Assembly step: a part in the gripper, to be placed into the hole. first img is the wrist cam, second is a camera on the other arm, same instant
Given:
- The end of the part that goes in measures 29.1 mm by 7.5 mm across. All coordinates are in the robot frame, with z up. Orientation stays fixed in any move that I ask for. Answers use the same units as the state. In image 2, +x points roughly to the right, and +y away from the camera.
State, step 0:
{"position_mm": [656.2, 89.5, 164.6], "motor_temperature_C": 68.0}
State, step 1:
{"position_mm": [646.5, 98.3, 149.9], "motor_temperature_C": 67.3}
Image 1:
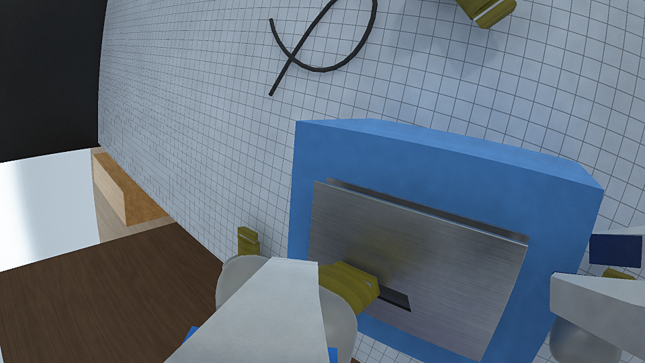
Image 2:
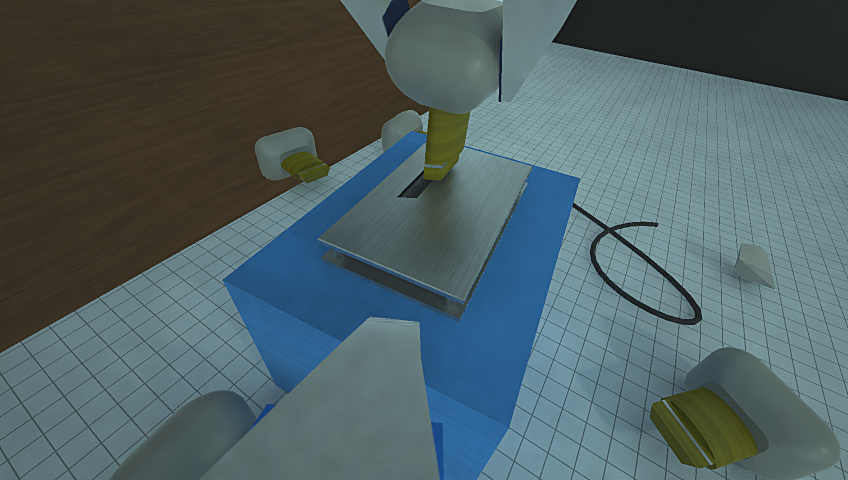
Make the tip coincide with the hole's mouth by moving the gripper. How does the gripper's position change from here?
[-12.3, -10.8, -2.2]
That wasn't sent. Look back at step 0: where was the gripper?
[656.2, 89.5, 164.6]
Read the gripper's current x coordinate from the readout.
646.5 mm
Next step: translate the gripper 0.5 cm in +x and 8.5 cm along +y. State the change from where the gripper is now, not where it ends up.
[5.0, 85.0, 0.0]
